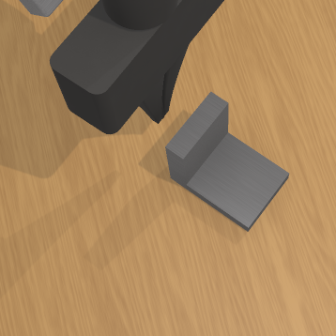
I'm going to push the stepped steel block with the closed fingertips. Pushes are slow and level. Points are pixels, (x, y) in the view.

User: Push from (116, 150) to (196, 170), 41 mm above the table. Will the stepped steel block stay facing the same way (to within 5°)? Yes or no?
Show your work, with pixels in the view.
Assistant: In the view, it goes mostly right.
The center of mass is at (213, 157). Projected to the push's height, it's at (213, 147).
The push's line passes below the center of mass.
Pushing right, below the center of mass, turns it counterclockwise.
Answer: No
